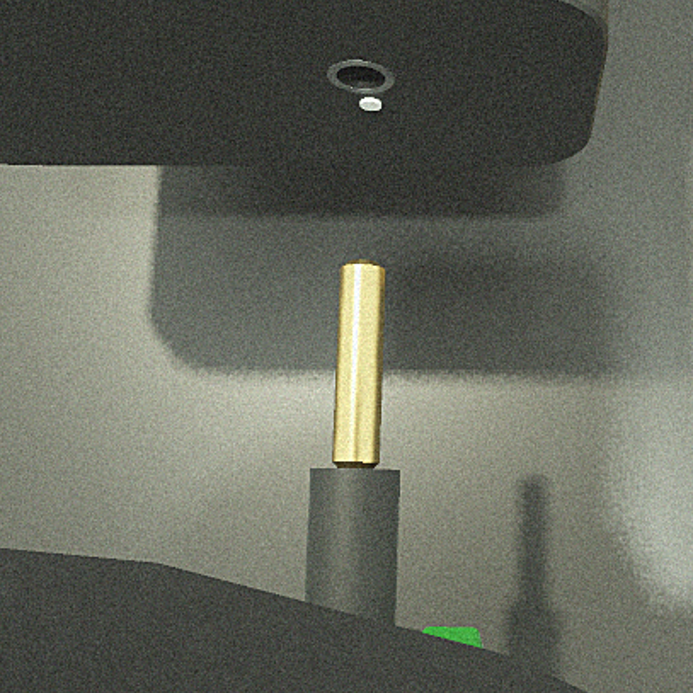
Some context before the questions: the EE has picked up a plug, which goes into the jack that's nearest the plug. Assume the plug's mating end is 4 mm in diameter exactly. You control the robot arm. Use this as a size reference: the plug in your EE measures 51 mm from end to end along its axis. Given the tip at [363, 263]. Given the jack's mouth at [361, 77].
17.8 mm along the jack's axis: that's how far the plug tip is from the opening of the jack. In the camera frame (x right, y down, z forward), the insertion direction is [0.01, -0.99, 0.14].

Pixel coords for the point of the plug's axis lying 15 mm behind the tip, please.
[357, 434]

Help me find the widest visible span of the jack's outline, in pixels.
49 px

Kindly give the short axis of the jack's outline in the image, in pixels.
23 px

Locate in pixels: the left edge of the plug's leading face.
[347, 262]

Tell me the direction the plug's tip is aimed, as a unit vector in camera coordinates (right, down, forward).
[0.01, -0.99, 0.14]

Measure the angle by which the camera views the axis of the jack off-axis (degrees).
63.1 degrees

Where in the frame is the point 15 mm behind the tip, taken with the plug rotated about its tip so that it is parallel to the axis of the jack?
[357, 434]

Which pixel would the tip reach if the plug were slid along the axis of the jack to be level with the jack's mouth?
[370, 73]

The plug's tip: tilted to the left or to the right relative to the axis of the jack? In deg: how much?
0.0 degrees

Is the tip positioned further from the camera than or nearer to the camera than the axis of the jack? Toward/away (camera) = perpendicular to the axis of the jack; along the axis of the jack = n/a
nearer

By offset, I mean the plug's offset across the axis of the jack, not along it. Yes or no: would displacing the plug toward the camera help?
No
